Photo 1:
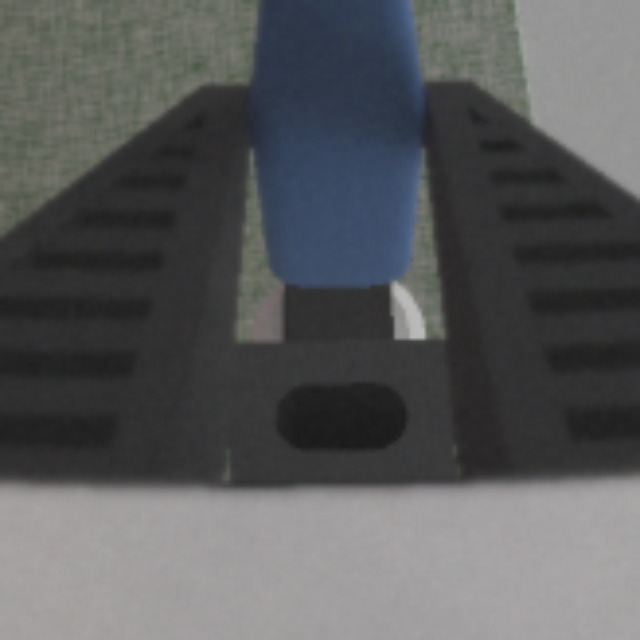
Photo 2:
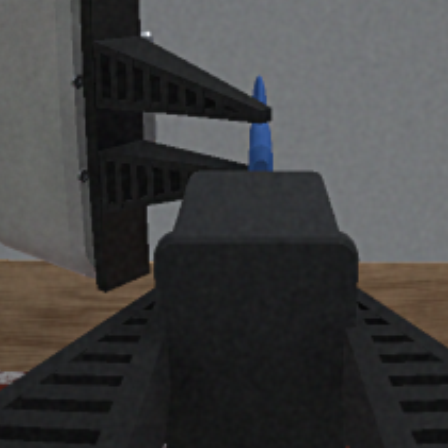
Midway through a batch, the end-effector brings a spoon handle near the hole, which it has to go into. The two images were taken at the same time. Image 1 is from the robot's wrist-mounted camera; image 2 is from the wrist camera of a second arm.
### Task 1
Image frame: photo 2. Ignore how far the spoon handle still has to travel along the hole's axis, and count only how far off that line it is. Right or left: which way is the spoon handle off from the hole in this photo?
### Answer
It's off to the right.
